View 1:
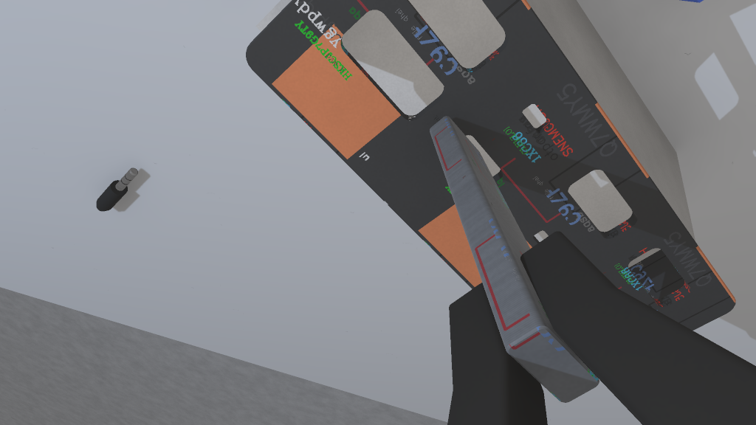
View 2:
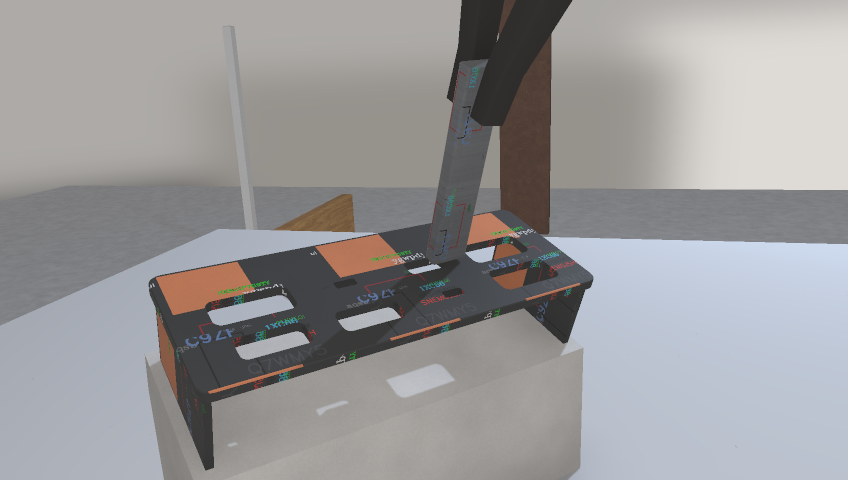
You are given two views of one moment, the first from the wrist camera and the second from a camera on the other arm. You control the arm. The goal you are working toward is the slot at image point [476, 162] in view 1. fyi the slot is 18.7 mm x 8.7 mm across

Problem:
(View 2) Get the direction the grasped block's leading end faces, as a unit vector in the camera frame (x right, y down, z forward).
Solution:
[-0.14, 0.80, 0.58]
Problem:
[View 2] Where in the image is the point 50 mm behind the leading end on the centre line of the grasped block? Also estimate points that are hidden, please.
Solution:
x=465, y=156
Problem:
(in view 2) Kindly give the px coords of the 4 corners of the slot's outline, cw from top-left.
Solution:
x=401, y=263, x=437, y=255, x=448, y=266, x=412, y=274
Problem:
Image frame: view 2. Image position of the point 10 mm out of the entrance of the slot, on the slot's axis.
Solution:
x=428, y=245
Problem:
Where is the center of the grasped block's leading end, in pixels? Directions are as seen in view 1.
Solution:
x=455, y=142
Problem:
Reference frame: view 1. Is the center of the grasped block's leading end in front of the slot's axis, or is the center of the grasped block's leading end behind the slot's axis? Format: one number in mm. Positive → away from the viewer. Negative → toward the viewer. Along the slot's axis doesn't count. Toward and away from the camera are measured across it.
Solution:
-9
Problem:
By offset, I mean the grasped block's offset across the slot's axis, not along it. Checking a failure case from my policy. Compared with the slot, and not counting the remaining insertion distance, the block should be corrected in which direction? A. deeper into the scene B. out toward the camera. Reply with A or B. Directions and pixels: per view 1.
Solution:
A
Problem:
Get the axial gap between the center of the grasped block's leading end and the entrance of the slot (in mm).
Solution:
2 mm
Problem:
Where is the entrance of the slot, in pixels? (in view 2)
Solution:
x=425, y=264
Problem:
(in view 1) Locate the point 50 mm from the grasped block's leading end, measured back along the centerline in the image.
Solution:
x=495, y=232
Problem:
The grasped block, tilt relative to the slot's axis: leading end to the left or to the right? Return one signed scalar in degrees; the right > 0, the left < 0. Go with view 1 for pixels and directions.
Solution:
-3.7
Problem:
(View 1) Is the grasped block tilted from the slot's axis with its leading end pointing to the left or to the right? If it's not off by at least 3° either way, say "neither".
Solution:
Left
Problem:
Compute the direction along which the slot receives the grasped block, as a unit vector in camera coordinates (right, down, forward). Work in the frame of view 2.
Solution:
[-0.15, 0.84, 0.52]
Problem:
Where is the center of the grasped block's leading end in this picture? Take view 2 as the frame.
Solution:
x=445, y=256
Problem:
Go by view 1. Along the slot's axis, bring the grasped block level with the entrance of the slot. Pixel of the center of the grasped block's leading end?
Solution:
x=454, y=139
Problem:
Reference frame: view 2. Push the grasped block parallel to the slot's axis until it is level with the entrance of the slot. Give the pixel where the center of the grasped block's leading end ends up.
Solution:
x=444, y=259
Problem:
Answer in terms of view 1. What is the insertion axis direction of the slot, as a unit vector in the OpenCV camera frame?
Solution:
[0.02, -0.51, 0.86]
